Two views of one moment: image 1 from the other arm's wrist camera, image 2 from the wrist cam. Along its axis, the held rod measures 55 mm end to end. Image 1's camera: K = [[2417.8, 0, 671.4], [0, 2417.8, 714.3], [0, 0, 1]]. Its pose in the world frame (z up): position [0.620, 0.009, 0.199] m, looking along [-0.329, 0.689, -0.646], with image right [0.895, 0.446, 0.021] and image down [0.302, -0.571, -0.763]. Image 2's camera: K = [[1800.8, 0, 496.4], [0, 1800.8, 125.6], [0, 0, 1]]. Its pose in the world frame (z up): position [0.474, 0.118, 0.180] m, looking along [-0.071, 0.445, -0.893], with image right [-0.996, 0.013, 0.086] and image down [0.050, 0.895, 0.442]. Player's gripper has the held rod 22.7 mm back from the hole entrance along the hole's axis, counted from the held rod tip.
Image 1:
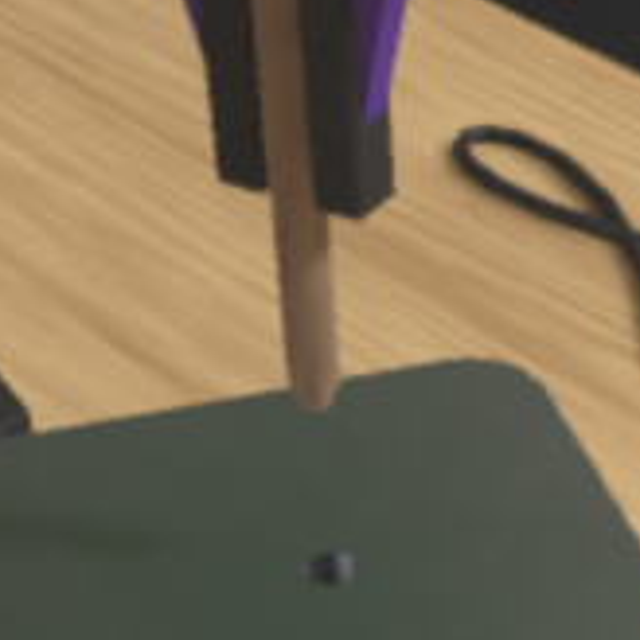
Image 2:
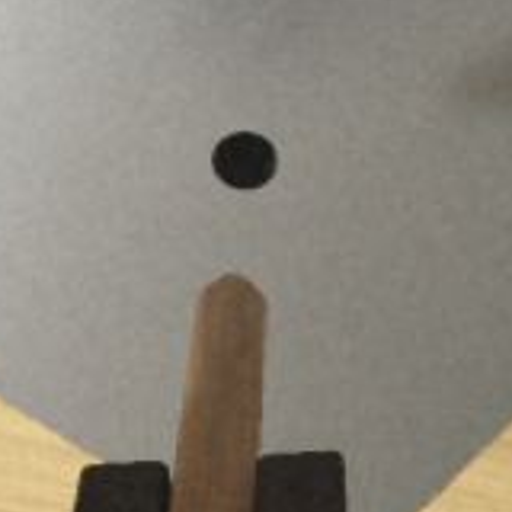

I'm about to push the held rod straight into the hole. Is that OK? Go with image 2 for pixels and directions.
Yes. It's lined up and straight, so push it straight in.
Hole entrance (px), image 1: (330, 568)
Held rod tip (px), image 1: (316, 404)
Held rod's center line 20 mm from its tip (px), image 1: (302, 243)
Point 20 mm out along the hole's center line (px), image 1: (317, 424)
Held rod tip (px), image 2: (233, 287)
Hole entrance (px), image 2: (245, 161)
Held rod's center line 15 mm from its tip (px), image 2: (223, 391)
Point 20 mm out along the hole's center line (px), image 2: (235, 270)
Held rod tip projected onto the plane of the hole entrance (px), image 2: (243, 161)
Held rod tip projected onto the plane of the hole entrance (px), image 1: (330, 568)
